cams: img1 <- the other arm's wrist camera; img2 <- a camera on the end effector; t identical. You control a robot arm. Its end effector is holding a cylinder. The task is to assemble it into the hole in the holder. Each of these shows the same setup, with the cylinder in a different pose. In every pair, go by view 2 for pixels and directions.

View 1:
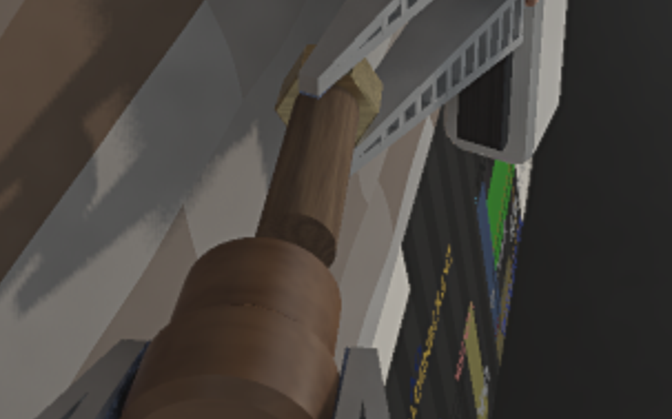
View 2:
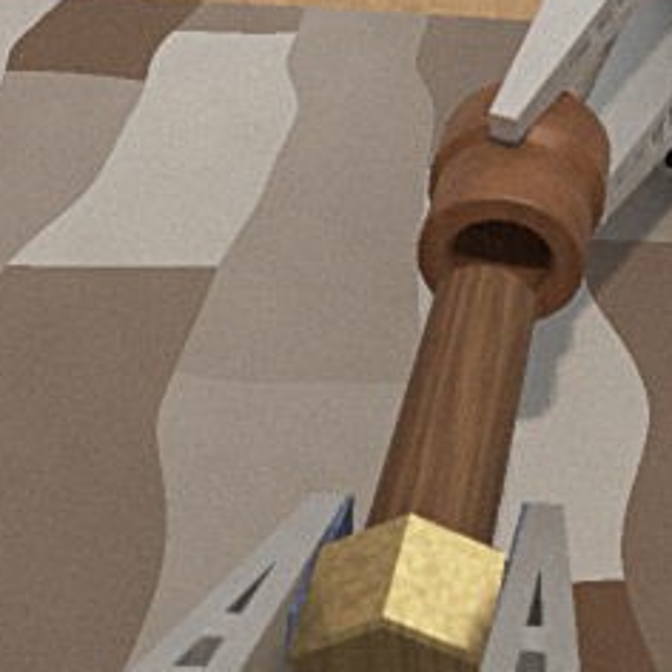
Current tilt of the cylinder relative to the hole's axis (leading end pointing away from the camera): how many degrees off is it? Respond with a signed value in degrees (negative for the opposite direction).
0

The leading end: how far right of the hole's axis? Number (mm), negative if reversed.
-0.6

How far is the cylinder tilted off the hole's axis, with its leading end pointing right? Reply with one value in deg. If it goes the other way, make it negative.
0
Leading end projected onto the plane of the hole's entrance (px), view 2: (499, 247)

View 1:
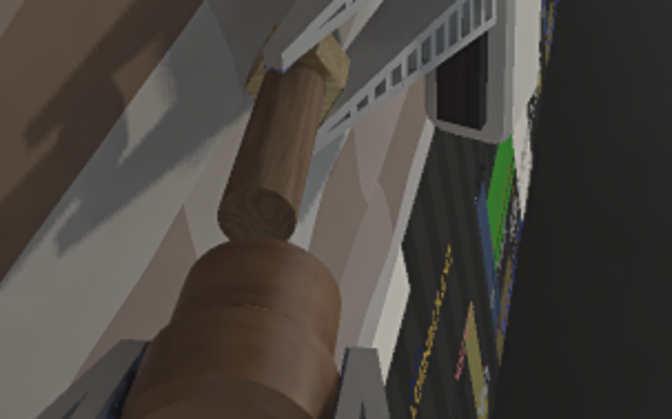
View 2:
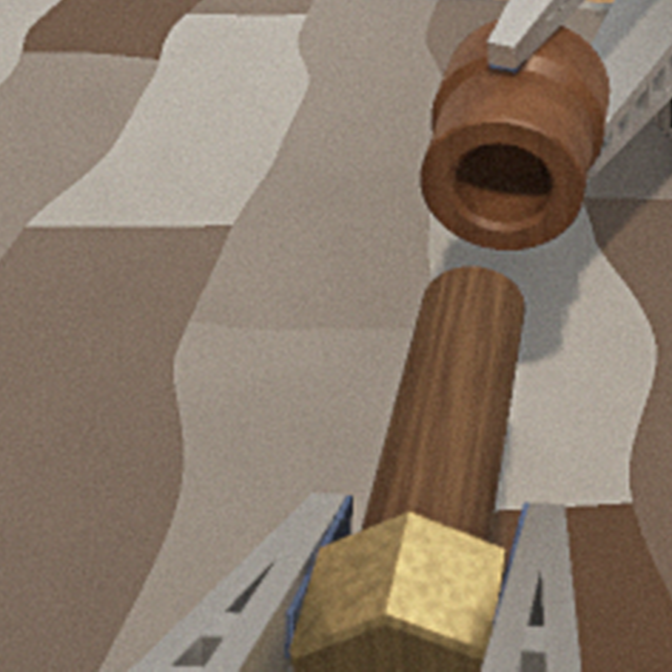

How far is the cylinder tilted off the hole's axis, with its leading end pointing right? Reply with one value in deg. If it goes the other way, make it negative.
-2
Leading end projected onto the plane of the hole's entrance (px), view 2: (497, 213)

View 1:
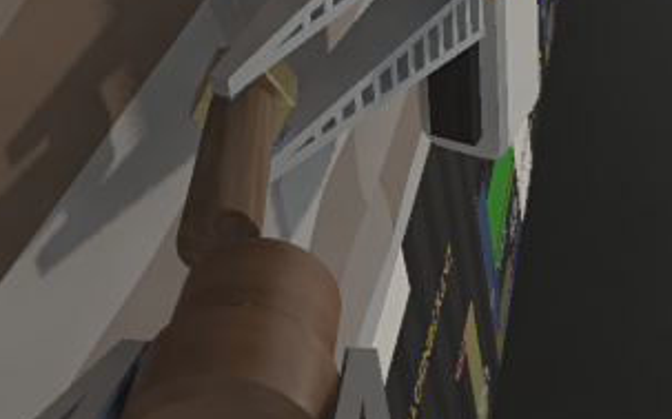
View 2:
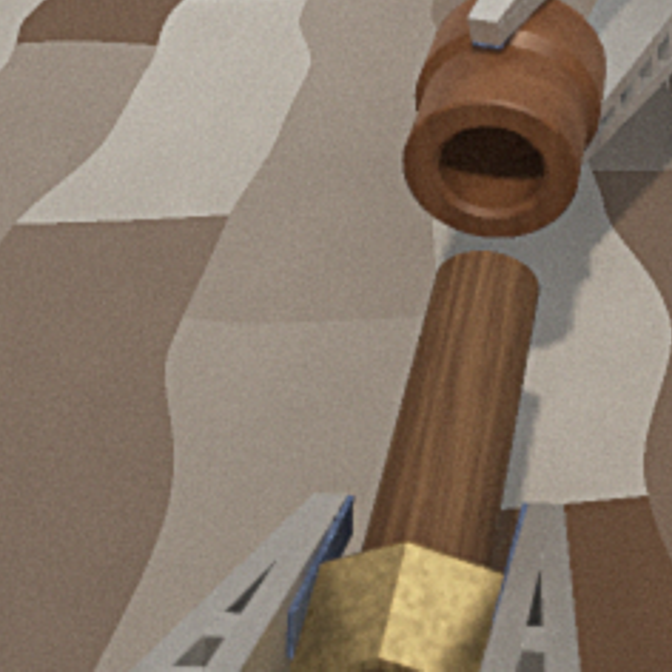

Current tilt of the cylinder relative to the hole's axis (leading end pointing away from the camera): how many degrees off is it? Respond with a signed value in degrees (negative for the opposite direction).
-7

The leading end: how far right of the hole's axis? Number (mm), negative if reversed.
+3.0
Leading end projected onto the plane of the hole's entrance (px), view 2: (501, 225)
